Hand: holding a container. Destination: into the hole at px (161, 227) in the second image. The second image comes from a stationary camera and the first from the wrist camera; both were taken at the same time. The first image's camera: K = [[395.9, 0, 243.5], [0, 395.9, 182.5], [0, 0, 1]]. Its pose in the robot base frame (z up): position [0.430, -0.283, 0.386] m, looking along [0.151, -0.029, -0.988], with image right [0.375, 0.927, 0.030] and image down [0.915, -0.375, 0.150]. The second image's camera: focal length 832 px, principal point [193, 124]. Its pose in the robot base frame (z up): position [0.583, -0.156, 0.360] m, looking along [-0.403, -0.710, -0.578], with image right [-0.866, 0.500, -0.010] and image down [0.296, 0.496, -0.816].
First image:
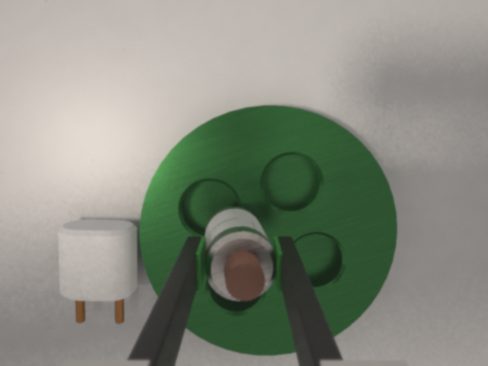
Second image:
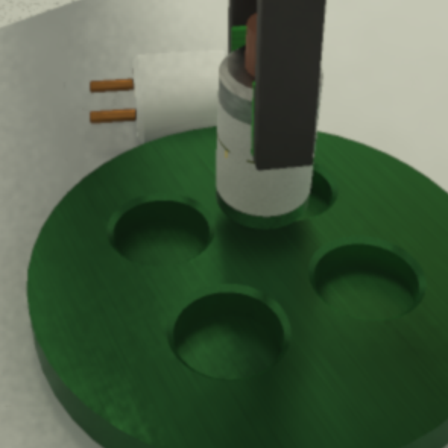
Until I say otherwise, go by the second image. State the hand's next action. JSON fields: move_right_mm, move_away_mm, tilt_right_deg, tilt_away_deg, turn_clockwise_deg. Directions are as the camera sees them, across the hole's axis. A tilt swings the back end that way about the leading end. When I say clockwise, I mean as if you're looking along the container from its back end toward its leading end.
{"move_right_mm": -28.2, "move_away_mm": -6.1, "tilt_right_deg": -1, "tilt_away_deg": 4, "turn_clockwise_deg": 0}
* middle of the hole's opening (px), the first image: [236, 286]
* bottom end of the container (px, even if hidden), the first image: [233, 232]
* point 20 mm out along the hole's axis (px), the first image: [236, 305]
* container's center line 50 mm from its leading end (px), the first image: [243, 272]
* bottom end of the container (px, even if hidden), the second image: [261, 200]
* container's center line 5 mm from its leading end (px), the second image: [262, 187]
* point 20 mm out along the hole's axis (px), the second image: [158, 171]
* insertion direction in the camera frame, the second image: [0.01, 0.82, 0.58]
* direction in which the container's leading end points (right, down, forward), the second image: [0.00, 0.78, 0.63]
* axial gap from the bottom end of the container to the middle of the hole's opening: 5.0 mm
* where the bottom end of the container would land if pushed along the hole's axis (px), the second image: [261, 213]
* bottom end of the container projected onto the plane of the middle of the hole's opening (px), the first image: [233, 229]
